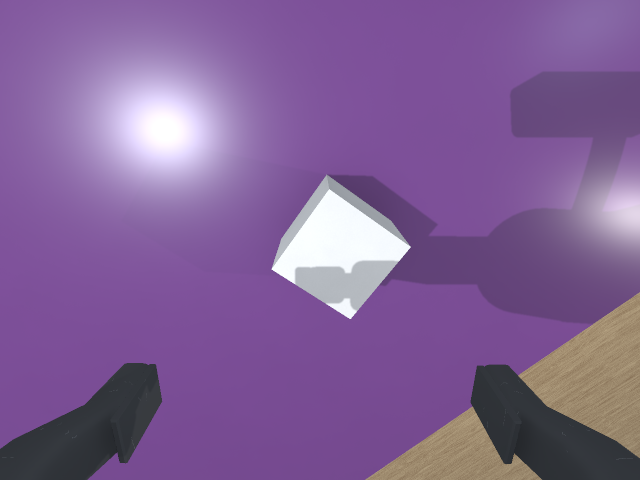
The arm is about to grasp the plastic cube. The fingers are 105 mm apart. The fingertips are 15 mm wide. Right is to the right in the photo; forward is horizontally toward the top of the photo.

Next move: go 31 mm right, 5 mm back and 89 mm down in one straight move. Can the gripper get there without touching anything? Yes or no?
Yes
